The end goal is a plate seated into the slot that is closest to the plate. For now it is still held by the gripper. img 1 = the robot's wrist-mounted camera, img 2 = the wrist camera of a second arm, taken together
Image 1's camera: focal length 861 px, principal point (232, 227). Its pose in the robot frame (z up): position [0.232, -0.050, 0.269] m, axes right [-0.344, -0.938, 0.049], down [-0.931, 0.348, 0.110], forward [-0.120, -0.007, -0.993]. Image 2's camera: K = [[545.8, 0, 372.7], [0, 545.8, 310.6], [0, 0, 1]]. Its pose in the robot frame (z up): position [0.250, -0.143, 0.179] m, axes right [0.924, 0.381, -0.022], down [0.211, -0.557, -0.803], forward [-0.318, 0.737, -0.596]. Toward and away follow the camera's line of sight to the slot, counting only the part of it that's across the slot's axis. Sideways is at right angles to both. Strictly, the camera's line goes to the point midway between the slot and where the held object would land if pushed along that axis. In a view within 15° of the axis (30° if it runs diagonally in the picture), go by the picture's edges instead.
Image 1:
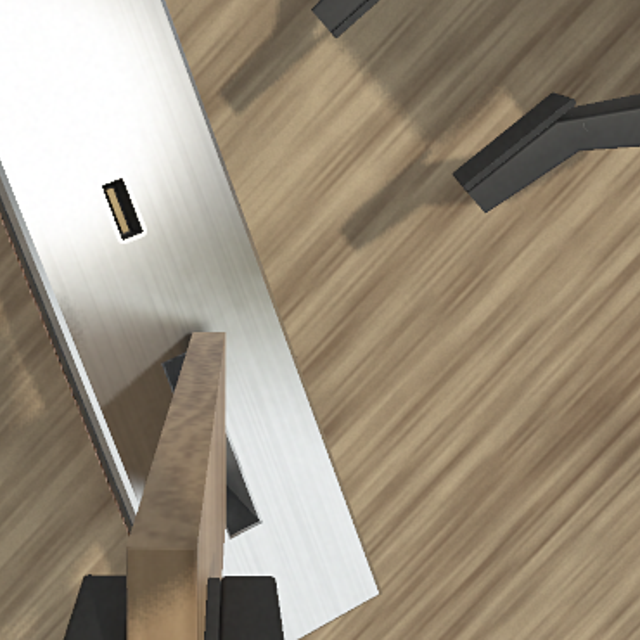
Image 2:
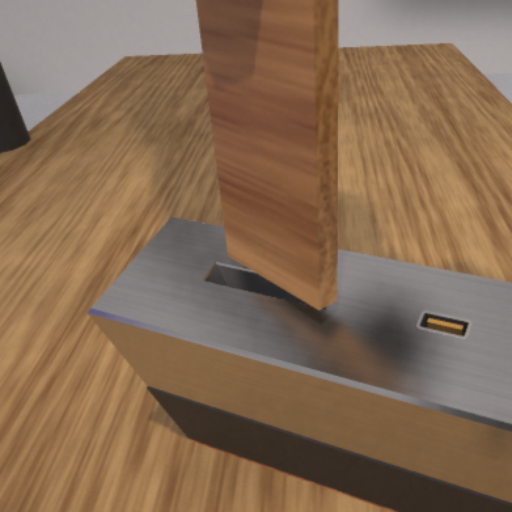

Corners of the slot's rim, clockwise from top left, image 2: (216, 263), (334, 289), (324, 307), (204, 279)
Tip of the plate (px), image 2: (279, 277)
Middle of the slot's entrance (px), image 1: (213, 444)
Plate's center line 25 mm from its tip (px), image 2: (274, 196)
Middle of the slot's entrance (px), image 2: (267, 284)
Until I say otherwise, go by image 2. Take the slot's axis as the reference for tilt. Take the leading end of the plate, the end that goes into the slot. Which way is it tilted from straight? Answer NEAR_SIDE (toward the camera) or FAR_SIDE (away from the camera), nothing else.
NEAR_SIDE
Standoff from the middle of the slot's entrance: 4.4 mm
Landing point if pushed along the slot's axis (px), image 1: (204, 422)
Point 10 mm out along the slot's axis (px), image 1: (226, 457)
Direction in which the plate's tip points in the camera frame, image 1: [0.02, -0.09, 1.00]
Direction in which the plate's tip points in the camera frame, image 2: [-0.04, 0.82, 0.57]
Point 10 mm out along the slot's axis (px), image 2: (258, 260)
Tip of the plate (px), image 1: (209, 427)
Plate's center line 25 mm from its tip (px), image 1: (203, 471)
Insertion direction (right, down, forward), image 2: [0.12, 0.63, 0.76]
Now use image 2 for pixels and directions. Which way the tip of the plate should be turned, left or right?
It should be turned to the right.
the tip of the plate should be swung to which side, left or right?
right
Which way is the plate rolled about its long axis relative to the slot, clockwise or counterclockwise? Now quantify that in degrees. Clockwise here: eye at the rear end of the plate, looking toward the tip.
20° clockwise
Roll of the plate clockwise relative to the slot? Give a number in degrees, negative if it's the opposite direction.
20
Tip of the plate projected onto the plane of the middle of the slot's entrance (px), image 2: (283, 287)
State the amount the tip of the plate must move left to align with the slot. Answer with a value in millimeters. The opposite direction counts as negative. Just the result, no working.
4.0
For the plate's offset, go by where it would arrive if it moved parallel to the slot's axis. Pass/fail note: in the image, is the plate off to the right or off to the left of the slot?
Off to the right
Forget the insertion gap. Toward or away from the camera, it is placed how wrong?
Too much toward the camera
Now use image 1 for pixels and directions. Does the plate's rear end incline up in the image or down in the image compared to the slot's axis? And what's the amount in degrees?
4° down
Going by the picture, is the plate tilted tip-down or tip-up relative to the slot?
tip-up
